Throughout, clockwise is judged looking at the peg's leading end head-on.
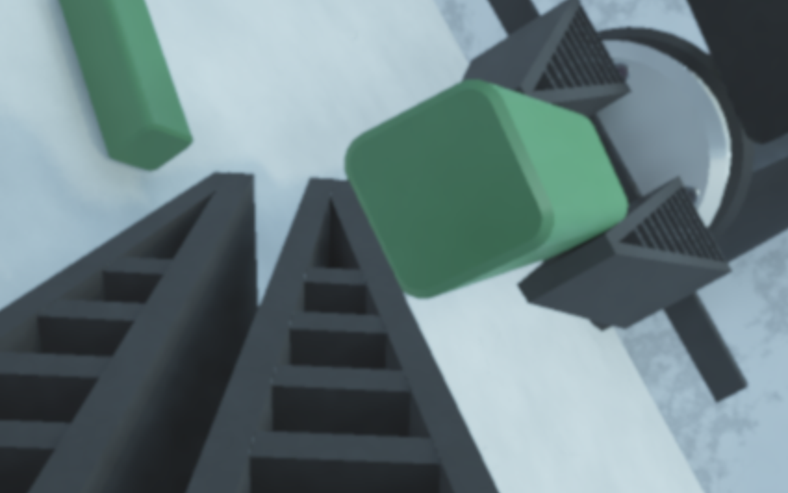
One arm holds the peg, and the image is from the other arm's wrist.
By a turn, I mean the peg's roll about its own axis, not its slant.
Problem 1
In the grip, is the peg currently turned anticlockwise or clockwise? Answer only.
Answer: Clockwise
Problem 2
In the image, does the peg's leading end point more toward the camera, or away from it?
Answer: Toward
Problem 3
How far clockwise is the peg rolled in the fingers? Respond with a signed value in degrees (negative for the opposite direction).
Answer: 5
